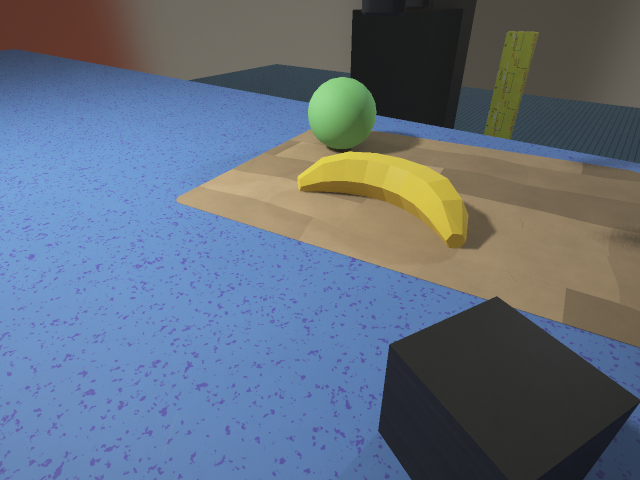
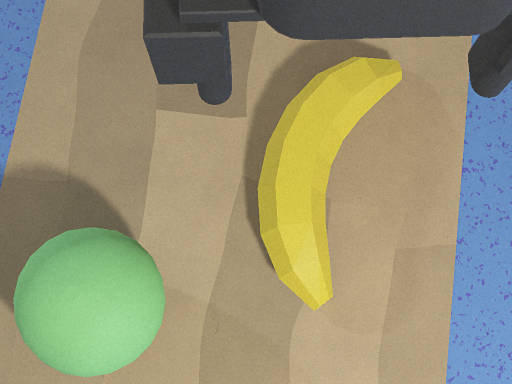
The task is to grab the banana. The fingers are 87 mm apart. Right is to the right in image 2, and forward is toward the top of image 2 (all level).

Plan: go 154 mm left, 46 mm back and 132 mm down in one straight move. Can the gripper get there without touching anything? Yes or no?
No
